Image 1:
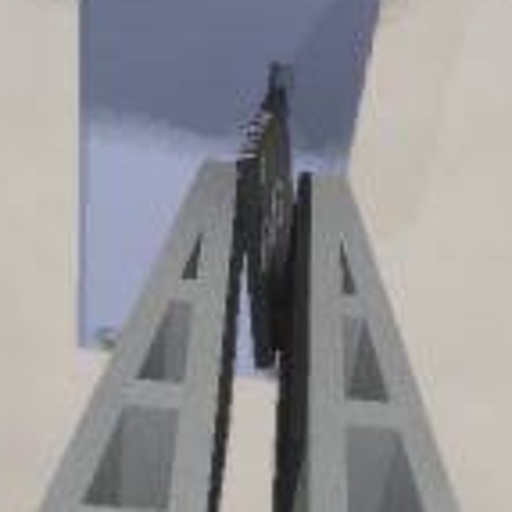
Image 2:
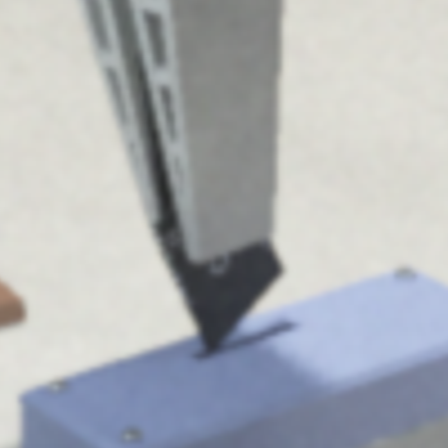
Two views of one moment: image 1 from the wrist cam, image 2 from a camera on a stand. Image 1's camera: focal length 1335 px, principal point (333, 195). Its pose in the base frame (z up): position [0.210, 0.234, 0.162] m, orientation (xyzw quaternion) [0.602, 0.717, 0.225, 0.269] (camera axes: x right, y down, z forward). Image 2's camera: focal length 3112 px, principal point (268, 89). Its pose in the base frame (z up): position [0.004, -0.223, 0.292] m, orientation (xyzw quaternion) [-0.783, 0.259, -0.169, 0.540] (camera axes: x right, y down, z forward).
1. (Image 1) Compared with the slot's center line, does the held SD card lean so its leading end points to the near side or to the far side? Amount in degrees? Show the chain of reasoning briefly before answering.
Leading end at (284, 179)
30 mm back along its center line: (257, 259)
If it were straight, that would be at (245, 351)
The difference has a component of 75.6 px to the near side
At about 6.36 px/mm, that's 75.6 / 6.36 = 11.9 mm
Its tail end leans asin(11.9 / 30) = 23° that way, so its leading end points to the far side
=> far side, 23 degrees
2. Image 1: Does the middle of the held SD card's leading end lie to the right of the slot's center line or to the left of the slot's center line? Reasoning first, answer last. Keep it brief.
Leading end at (284, 179), slot at (273, 141)
Gap along the axis ≈ 4.8 mm
Pushed straight in, it lands at (289, 155)
Its miss has a component of 19.3 px right
Scale that way ≈ 7.69 px/mm
Offset = 19.3 / 7.69 = 2.5 mm
=> right
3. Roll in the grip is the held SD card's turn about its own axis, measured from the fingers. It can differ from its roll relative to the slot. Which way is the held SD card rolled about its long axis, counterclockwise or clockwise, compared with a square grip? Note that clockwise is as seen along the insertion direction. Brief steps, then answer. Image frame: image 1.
Across its leading end, its midline runs from (276, 179) to (292, 178)
Square in the fingers, that would run from (276, 177) to (292, 180)
So it's rolled about 11° counterclockwise
=> counterclockwise
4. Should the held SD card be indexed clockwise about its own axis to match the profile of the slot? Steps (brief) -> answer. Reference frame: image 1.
Across its leading end, its midline runs from (276, 179) to (292, 178)
Matched to the slot, that would run from (276, 177) to (292, 180)
So it's rolled about 13° counterclockwise
=> yes
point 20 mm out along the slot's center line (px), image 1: (248, 245)
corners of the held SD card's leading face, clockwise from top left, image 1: (269, 87), (286, 86), (299, 266), (283, 267)
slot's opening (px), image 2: (246, 340)
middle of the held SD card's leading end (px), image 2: (246, 311)
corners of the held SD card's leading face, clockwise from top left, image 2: (278, 270), (286, 272), (214, 354), (206, 351)
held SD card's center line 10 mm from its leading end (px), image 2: (229, 274)
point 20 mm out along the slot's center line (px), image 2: (244, 246)
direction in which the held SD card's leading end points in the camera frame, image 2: [0.33, 0.76, 0.55]
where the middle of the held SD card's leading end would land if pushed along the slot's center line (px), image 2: (247, 334)
